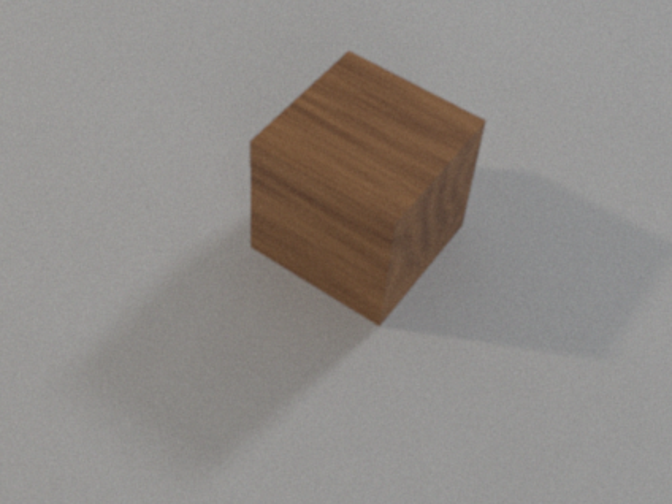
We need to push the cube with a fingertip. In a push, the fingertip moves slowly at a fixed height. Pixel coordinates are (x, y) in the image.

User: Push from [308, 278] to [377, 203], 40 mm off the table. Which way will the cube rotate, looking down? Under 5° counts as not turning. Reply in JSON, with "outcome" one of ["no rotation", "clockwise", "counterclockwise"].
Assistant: {"outcome": "counterclockwise"}
